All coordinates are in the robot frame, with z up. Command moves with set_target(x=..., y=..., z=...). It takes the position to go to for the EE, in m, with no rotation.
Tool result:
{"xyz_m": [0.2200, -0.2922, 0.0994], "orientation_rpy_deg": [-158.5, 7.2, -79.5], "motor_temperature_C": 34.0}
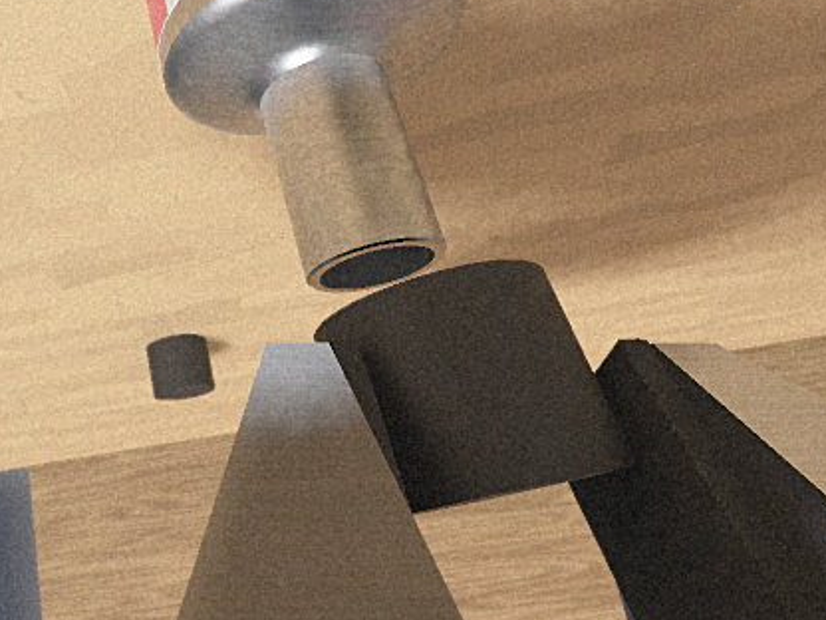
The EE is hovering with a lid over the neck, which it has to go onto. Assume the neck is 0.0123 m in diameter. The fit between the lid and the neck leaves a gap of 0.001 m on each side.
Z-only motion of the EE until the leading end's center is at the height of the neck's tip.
set_target(x=0.2200, y=-0.2922, z=0.0939)
